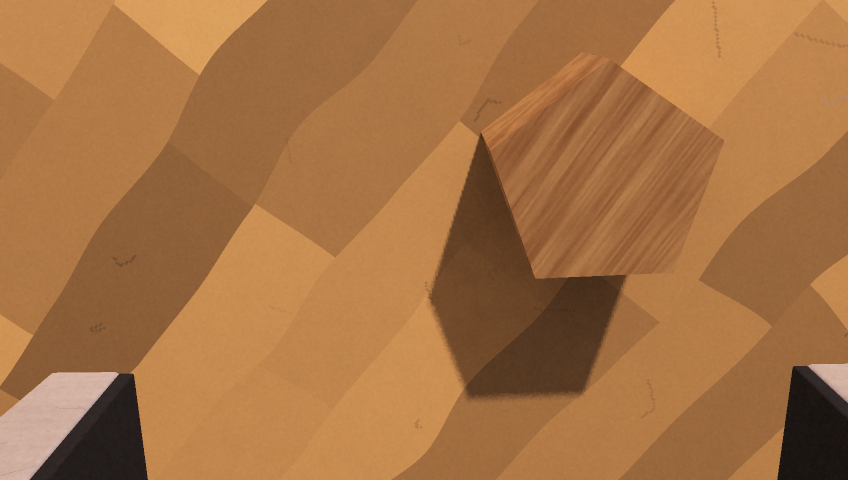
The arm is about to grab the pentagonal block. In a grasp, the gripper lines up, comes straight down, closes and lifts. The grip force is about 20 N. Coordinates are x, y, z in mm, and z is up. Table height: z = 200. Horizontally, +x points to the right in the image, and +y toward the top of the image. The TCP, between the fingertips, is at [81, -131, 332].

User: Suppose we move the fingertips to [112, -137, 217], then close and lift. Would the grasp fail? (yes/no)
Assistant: no
